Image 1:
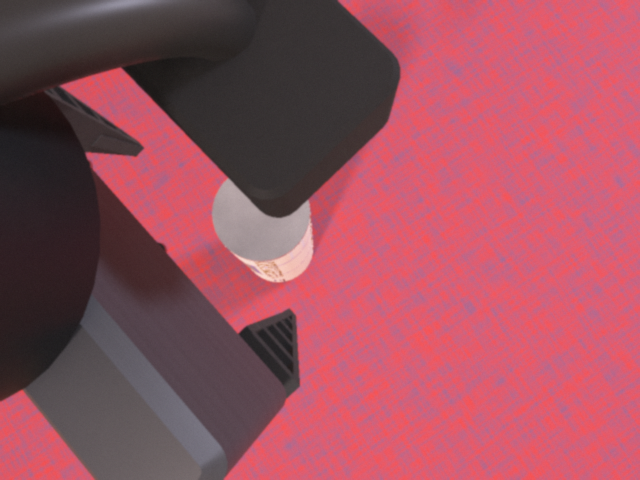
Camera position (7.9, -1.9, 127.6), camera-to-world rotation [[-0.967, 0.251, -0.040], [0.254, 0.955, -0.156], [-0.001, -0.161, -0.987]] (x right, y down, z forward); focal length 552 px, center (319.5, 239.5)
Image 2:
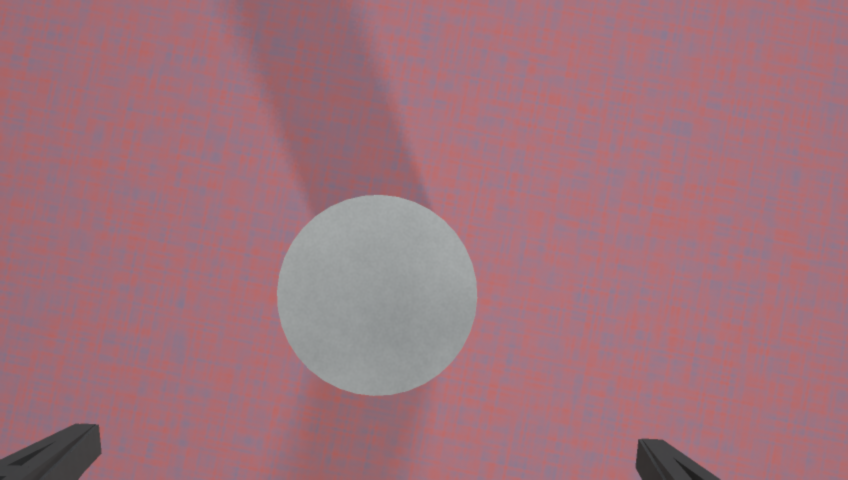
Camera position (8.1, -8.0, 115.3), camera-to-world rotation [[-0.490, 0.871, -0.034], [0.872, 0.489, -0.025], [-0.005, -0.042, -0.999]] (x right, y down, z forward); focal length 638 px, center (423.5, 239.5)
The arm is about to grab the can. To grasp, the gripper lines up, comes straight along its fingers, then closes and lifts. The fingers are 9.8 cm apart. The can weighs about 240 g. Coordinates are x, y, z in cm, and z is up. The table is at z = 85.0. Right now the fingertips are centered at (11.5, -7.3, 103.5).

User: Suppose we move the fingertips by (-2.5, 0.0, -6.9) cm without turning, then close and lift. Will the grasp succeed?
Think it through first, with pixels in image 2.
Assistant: Open fingertips: (263, 300) and (599, 309)
Their height above the table: 11.6 cm
Way in: clear.
The fingers overlap it by 1.9 cm from their tips.
Width at the pads: 5.4 cm
Once gripped, the pads press on it about 10° from head-on.
Weight: about 240 g
Center of mass: (391, 286)
The pads can hold that.
Answer: Yes
